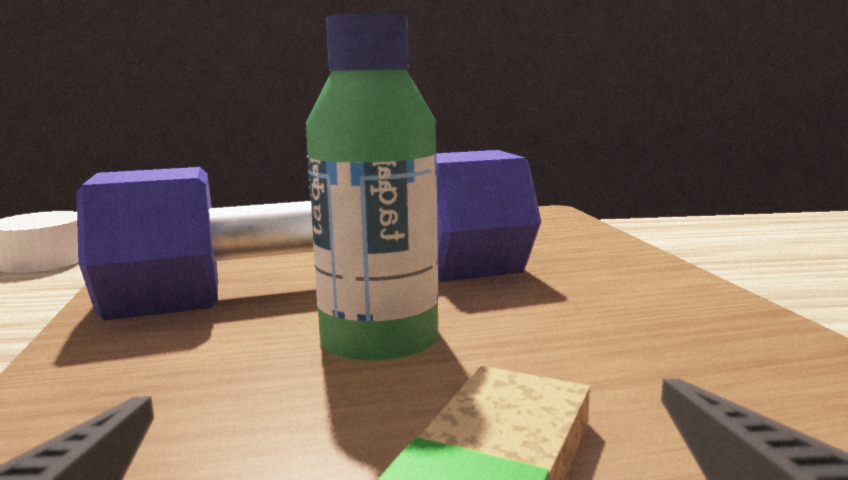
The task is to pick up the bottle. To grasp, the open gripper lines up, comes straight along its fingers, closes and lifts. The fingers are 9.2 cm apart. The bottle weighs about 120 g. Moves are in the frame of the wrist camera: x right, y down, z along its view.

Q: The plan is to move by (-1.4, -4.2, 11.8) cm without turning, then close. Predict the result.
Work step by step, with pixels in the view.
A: Open fingertips: (252, 207) and (505, 201)
Their height above the table: 5.3 cm
Way in: clear.
The fingers overlap it by 1.9 cm from their tips.
Width at the pads: 4.4 cm
Once gripped, the pads press on it about 10° from head-on.
Weight: about 120 g
Center of mass: (374, 206)
The pads can hold that.
Answer: It's held firmly, and lifts cleanly.
